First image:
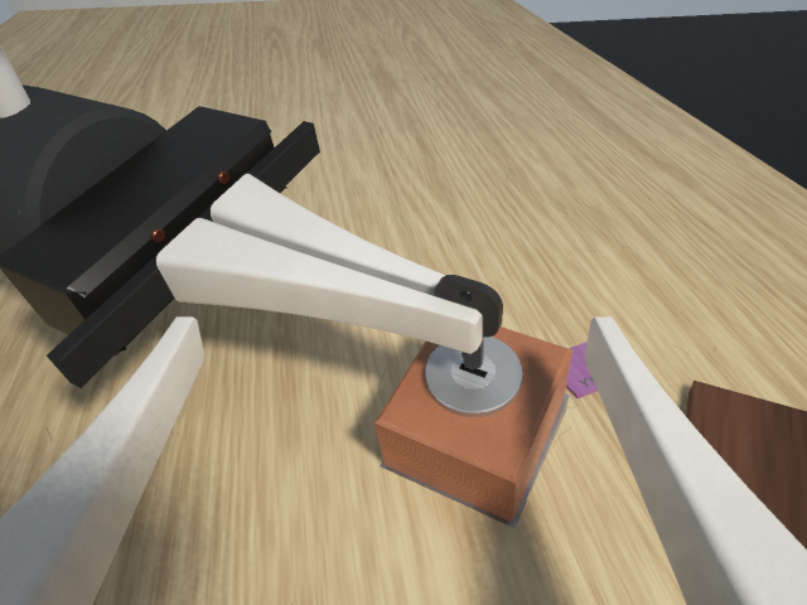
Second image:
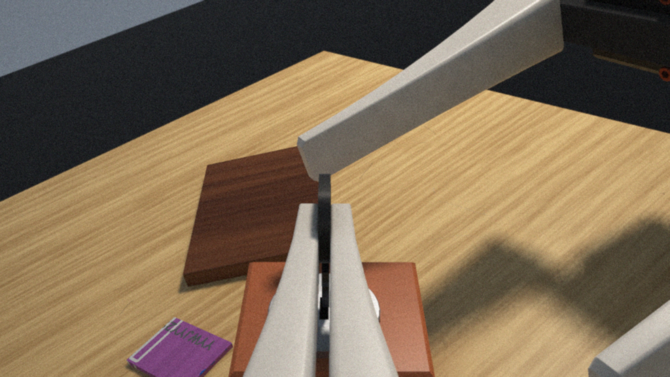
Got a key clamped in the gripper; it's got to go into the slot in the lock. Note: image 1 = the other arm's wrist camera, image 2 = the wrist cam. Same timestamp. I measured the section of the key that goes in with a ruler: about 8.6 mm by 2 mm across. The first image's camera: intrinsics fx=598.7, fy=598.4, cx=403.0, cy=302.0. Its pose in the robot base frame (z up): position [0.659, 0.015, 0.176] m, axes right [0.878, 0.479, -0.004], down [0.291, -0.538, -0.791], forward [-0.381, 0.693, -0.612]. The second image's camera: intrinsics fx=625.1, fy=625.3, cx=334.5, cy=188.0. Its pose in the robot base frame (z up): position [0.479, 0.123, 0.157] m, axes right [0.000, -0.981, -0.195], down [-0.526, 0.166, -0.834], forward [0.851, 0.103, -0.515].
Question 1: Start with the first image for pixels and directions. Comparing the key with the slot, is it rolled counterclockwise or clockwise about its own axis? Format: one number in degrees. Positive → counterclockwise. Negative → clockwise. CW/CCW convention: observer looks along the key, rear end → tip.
0
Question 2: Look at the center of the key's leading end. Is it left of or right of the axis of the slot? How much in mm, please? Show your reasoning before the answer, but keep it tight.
Tip at [469, 366], slot at [473, 370]
Gap along the axis ≈ 2.5 mm
Pushed straight in, it lands at [469, 370]
Its miss has a component of 3.3 px left
Scale that way ≈ 3.07 px/mm
Offset = 3.3 / 3.07 = 1.1 mm
Answer: Left, 1.1 mm
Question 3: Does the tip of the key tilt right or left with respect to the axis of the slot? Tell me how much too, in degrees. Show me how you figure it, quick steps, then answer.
Tip at [469, 366]
30 mm back along its center line: [468, 304]
If it were straight, that would be at [468, 304]
The difference has a component of 0.0 px right
At about 3.49 px/mm, that's 0.0 / 3.49 = 0.0 mm
Its rear end leans asin(0.0 / 30) = 0° that way
Answer: 0 degrees
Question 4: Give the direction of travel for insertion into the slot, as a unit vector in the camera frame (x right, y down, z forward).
[0.10, 0.67, 0.74]
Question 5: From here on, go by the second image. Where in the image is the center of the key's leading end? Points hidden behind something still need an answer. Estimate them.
[325, 304]
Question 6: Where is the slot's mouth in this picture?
[324, 308]
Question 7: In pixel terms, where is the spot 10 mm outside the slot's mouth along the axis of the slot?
[323, 281]
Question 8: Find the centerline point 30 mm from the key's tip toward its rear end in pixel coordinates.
[324, 215]
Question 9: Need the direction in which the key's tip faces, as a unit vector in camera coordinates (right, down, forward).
[0.00, 0.85, 0.53]
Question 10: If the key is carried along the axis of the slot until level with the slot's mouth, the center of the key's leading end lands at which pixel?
[325, 310]
